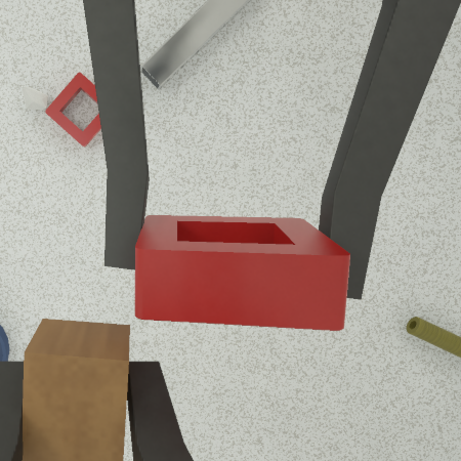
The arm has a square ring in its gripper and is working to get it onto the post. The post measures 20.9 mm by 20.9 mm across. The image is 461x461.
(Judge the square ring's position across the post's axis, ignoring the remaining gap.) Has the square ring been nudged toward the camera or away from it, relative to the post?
Away from it

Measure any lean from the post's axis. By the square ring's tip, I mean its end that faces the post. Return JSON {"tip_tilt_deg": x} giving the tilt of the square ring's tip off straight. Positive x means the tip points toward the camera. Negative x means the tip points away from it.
{"tip_tilt_deg": -3}

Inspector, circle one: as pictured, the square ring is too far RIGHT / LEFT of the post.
Right

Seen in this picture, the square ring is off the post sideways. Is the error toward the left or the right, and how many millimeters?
Toward the right, 31 mm

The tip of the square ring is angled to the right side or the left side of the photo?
It is angled to the right side.

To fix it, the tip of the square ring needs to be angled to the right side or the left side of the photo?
It needs to be angled to the left side.
